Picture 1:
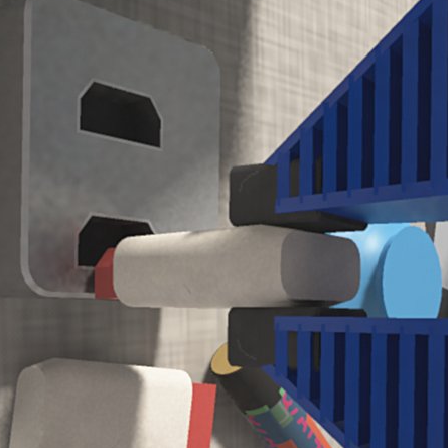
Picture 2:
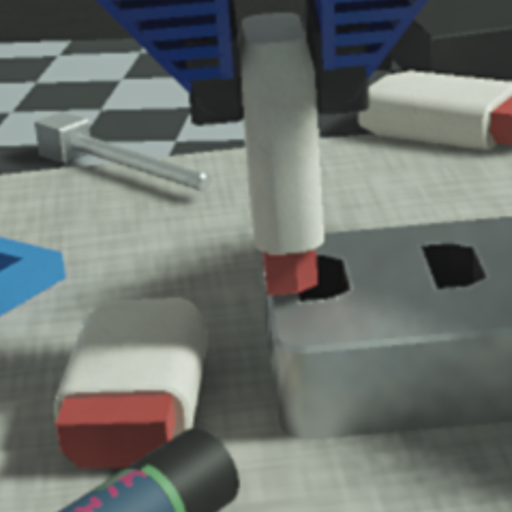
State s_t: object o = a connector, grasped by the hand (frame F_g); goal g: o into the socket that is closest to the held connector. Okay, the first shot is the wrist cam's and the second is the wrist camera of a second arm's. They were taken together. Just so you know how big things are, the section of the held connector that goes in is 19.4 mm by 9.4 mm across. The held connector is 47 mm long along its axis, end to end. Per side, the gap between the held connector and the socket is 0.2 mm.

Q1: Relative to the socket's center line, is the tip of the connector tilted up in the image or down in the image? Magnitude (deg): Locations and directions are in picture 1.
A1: 0°
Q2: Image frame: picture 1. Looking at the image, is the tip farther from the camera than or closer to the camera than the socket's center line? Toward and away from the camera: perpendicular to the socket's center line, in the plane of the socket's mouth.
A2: farther
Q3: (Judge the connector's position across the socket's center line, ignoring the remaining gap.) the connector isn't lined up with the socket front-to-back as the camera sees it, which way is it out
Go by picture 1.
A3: back, away from the camera
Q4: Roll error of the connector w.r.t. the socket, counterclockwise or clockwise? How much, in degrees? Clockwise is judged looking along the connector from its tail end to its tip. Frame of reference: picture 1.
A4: 0°
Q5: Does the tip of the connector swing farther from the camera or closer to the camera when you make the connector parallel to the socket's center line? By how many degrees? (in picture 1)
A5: closer, 1°
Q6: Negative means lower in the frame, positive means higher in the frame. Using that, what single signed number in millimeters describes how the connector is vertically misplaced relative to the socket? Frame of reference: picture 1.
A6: -6.2 mm
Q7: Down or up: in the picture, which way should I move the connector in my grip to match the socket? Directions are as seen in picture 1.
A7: up
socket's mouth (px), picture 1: [120, 243]
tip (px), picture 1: [135, 275]
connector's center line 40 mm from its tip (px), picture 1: [290, 268]
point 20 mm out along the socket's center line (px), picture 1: [190, 238]
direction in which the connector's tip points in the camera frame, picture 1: [-0.74, -0.01, 0.67]
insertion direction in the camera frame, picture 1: [-0.76, -0.01, 0.65]
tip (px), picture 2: [289, 272]
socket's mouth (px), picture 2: [321, 276]
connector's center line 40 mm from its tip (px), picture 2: [275, 64]
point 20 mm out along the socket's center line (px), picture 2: [315, 178]
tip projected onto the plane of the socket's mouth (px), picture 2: [290, 284]
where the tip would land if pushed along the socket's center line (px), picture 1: [127, 275]
